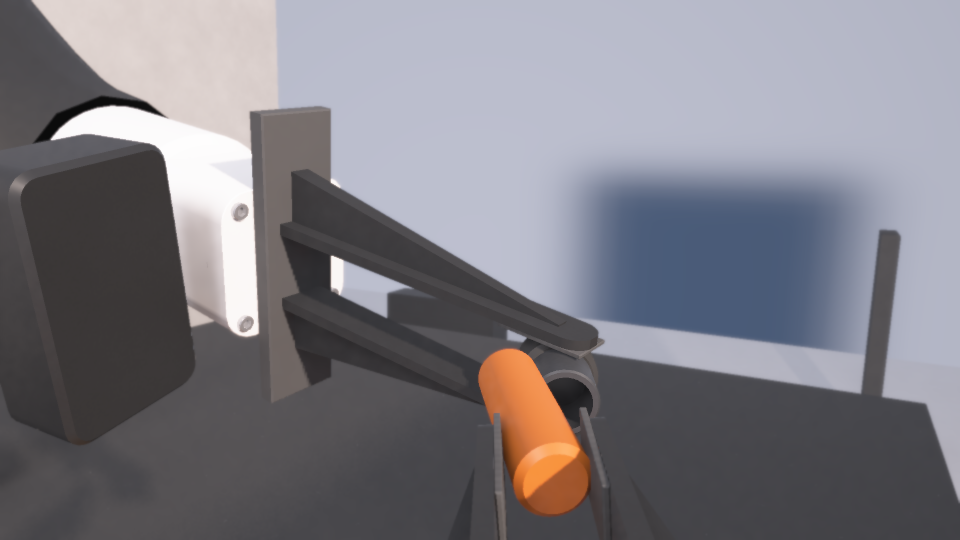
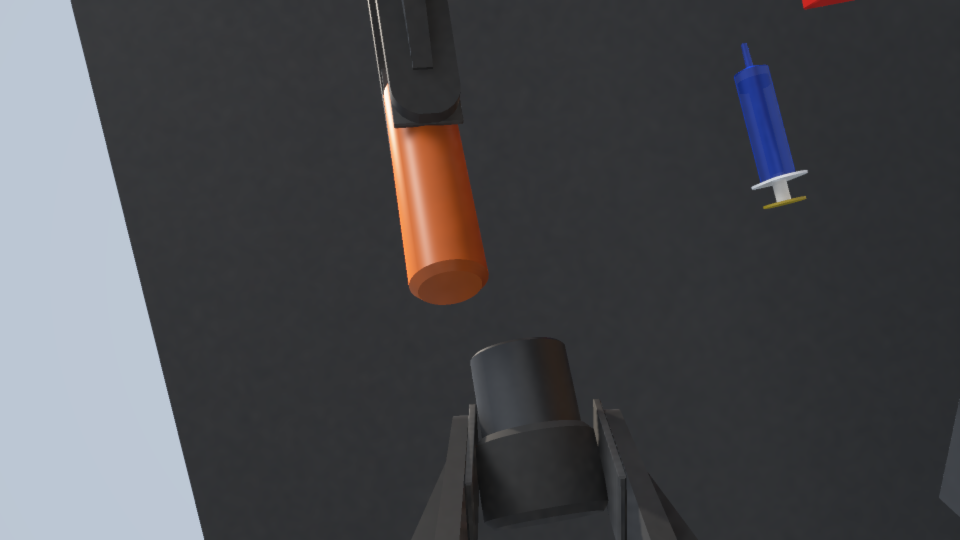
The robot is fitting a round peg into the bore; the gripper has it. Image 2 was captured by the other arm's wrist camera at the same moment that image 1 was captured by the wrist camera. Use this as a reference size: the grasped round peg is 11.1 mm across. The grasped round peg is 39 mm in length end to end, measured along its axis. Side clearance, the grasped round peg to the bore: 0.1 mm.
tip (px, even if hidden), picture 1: (507, 375)
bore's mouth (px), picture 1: (564, 404)
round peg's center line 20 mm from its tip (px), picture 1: (528, 422)
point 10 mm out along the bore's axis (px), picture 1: (570, 427)
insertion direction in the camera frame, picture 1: [0.01, -0.24, 0.97]
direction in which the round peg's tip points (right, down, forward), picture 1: [-0.13, -0.23, 0.96]
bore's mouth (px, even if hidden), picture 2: (517, 352)
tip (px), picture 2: (450, 288)
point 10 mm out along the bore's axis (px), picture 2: (505, 291)
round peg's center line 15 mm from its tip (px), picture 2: (435, 202)
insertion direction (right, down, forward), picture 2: [0.16, 0.91, -0.39]
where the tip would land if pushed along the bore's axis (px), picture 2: (457, 336)
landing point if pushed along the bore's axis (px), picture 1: (506, 361)
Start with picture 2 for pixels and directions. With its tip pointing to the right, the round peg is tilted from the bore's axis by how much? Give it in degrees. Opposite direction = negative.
1
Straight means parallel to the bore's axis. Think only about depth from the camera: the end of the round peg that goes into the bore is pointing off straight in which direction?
Toward the camera
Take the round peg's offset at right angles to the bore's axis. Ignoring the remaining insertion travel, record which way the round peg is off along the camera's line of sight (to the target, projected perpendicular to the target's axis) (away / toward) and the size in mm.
Toward, 12.5 mm
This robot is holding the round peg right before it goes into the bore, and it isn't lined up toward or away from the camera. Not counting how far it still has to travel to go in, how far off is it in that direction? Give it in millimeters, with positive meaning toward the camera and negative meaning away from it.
+12.5 mm
